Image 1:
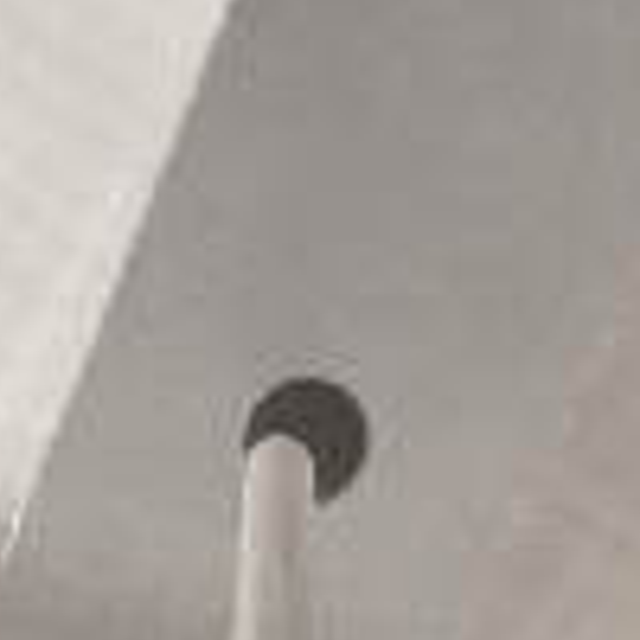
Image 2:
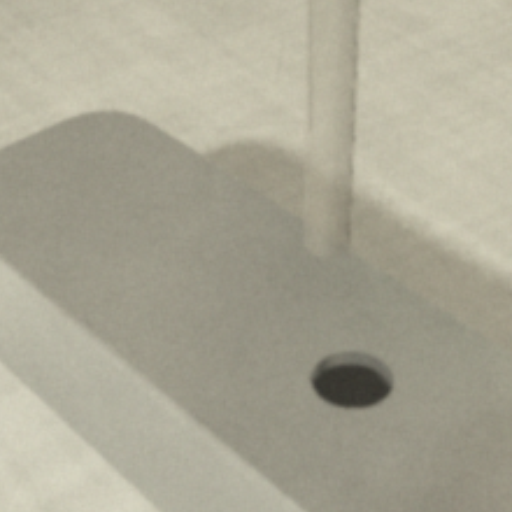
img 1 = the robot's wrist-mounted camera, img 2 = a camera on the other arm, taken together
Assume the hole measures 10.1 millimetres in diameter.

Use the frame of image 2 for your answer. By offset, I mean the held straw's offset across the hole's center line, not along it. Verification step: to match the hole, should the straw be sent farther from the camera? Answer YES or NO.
YES
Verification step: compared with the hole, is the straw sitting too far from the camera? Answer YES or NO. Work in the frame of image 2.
NO
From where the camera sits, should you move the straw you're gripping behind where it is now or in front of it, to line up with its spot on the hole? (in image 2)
Behind
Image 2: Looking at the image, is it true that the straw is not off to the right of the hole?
Yes
